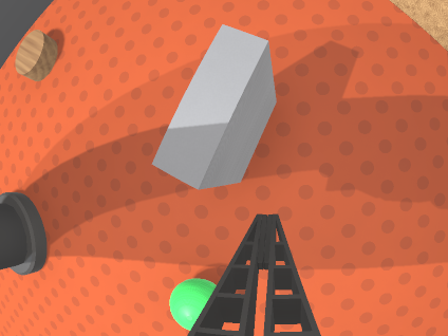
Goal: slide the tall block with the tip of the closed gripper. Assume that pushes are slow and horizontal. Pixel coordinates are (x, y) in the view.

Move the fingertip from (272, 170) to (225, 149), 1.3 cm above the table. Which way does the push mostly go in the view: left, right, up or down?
left

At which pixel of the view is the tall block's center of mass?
(232, 123)

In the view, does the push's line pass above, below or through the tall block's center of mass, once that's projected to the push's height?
Below it

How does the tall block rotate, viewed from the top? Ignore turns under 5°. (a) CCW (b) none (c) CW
c
